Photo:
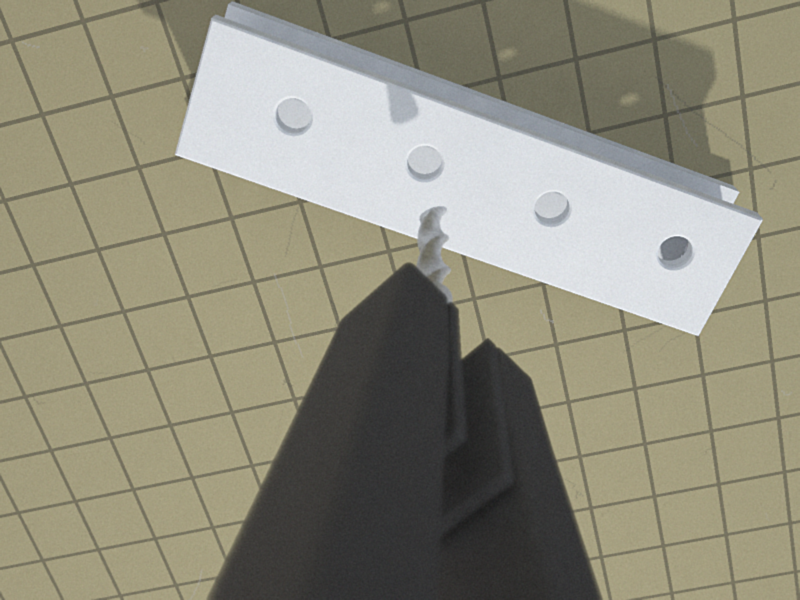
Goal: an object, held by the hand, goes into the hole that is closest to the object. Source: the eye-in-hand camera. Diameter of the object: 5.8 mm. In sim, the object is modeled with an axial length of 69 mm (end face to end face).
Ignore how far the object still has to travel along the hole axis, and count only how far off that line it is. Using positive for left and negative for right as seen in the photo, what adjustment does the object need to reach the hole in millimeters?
+1.7 mm

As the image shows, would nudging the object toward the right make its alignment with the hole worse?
Yes

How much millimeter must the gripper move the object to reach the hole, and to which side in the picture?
1.7 mm to the left

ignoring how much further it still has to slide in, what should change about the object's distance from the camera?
make it closer
